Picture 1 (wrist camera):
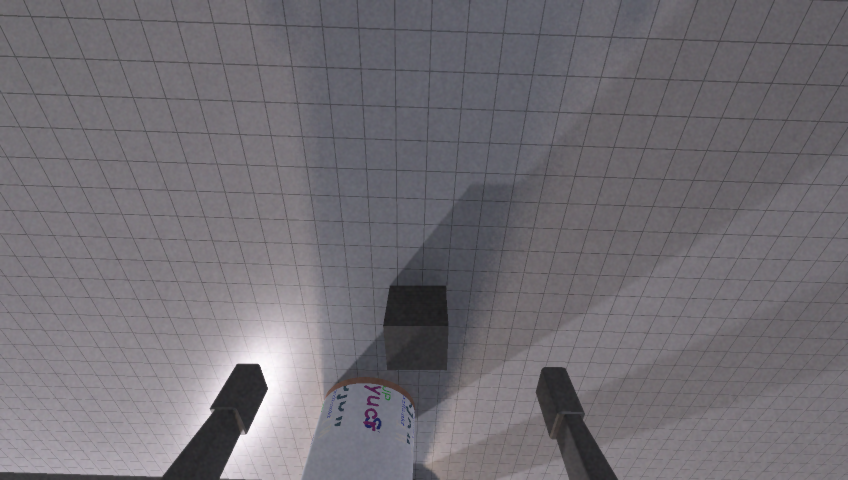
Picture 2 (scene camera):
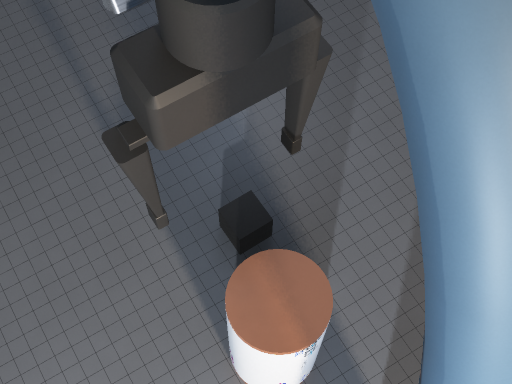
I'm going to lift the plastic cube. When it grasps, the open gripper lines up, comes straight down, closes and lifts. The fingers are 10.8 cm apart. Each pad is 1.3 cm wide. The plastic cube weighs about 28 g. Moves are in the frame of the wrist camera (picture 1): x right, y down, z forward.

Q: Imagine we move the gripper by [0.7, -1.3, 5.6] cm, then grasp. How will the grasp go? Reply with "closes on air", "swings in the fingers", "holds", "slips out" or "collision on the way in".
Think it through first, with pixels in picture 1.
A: Open fingertips: [323, 313] and [516, 315]
Their height above the table: 0.8 cm
Way in: clear.
The fingers overlap it by 2.3 cm from their tips.
Width at the pads: 3.1 cm
Once gripped, the pads press on it head-on.
Weight: about 28 g
Center of mass: [417, 326], 0.2 cm horizontally from the middle of where it's gripped
The pads can hold that.
Answer: holds

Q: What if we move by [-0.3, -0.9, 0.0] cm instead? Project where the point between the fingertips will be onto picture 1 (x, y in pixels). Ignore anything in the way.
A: [393, 355]

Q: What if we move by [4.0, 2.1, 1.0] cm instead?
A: [495, 418]
